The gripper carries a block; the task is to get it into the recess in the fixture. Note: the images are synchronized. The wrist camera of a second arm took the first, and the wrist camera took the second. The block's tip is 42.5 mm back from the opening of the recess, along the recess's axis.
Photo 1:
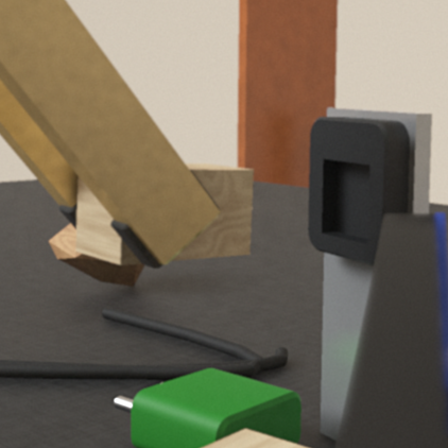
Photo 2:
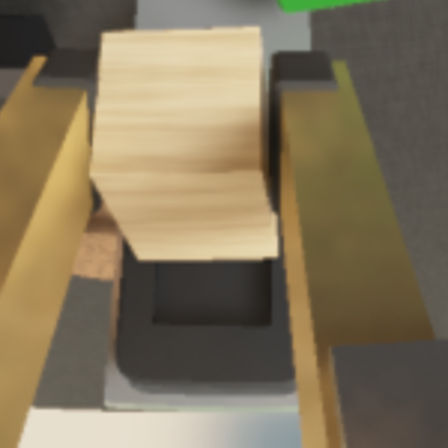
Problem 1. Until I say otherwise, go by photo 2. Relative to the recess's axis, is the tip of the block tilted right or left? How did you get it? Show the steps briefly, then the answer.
Tip at [208, 197]
30 mm back along its center line: [185, 126]
If it were straight, that would be at [203, 119]
The difference has a component of 18.4 px left
At about 6.56 px/mm, that's 18.4 / 6.56 = 2.8 mm
Its back end leans asin(2.8 / 30) = 5° that way, so its tip points right
=> right
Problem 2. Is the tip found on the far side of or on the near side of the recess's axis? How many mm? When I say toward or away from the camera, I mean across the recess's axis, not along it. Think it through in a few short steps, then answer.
Photo 2: tip at [208, 197], recess at [213, 273]
Photo 1: tip at [227, 207], recess at [344, 200]
Let g be the gap along the axis, d the offset away from photo 2's camera, and s the offset to the right in photo 2
s ≈ 0.0 mm
In photo 2 it looks 14.0 mm out along the axis: 0.34 g + 0.94 d = 14.0
In photo 1 it looks 34.1 mm out along the axis: 0.8 g + 0.05 d + 0.59 s = 34.1
Solving: g = 42.7 mm, d = -0.5 mm
=> near side, 0.5 mm
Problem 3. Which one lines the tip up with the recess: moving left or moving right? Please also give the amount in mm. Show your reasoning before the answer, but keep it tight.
Tip at [208, 197], recess at [213, 273]
Gap along the axis ≈ 42.5 mm
Pushed straight in, it lands at [213, 274]
Its miss has a component of 0.1 px left
Scale that way ≈ 4.65 px/mm
Offset = 0.1 / 4.65 = 0.0 mm
=> 0.0 mm
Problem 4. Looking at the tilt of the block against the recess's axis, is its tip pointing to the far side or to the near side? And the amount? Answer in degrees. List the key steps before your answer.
Tip at [208, 197]
30 mm back along its center line: [185, 126]
If it were straight, that would be at [203, 119]
The difference has a component of 6.2 px to the near side
At about 5.6 px/mm, that's 6.2 / 5.6 = 1.1 mm
Its back end leans asin(1.1 / 30) = 2° that way, so its tip points to the far side
=> far side, 2 deg
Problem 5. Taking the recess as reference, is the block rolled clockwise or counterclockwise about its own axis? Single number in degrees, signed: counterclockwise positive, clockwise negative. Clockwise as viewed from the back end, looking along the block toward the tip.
0
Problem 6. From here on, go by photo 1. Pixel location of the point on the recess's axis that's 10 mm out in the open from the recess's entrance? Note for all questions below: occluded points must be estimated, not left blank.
[319, 202]
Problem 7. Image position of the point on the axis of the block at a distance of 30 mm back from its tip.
[132, 211]
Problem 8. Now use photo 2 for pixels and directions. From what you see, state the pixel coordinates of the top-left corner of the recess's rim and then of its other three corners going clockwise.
[158, 220], [271, 222], [272, 326], [152, 324]
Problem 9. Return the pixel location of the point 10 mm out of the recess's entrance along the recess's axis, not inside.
[212, 257]
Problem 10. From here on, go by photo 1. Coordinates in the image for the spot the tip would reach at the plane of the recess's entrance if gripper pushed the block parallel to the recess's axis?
[344, 199]
